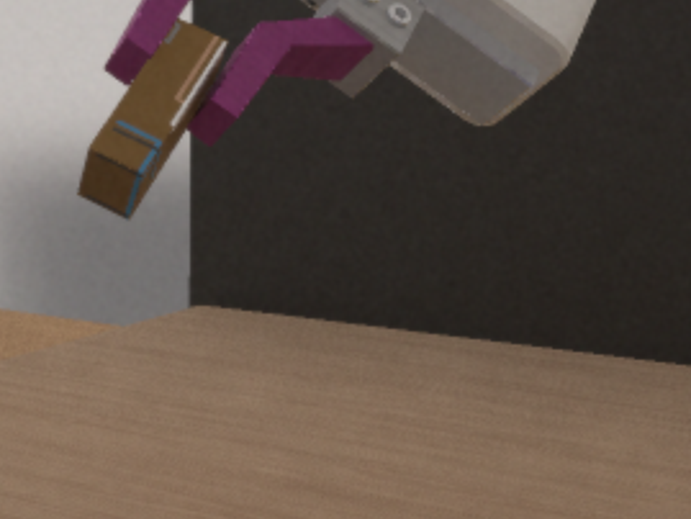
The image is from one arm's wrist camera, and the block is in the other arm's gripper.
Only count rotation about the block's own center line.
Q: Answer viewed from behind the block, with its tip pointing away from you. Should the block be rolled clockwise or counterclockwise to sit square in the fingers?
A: Counterclockwise
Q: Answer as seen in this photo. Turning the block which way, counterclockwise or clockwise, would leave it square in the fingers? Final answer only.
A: Clockwise
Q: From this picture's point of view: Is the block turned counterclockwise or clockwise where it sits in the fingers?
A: Counterclockwise
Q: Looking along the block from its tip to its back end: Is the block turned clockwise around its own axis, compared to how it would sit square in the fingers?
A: No
